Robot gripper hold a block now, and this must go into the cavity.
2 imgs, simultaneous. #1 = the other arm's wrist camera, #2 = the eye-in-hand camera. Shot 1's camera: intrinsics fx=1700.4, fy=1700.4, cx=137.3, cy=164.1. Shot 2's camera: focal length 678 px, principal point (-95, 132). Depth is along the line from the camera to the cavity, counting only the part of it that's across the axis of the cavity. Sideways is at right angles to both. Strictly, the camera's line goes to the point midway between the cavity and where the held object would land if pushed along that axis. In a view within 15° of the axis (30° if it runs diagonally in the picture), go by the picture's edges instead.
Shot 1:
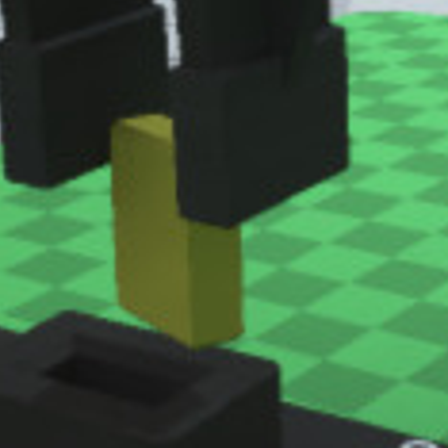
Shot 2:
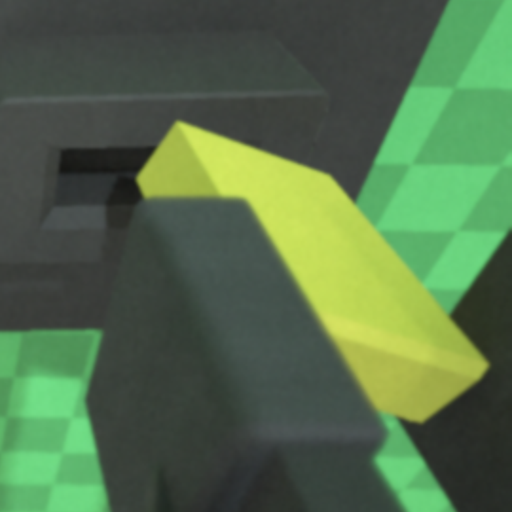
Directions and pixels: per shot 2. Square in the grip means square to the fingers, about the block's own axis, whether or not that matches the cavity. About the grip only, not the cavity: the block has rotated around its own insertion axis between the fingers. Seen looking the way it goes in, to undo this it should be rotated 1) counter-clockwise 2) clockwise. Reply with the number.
1

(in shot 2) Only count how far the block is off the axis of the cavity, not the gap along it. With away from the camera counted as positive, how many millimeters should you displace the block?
1.8 mm

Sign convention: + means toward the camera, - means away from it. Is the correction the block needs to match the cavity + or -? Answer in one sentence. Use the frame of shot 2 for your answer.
The correction is -.

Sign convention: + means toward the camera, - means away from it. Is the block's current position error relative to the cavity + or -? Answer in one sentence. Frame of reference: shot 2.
The error is +.

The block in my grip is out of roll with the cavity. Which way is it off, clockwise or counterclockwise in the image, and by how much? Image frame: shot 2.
Clockwise, by 22.6°.

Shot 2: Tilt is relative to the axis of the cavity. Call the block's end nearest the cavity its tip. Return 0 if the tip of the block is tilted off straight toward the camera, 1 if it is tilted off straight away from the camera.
1

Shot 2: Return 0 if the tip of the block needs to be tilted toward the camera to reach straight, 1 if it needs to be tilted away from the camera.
0

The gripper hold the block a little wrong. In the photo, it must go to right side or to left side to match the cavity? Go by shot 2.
Left side

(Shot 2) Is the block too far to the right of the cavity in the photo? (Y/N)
Y
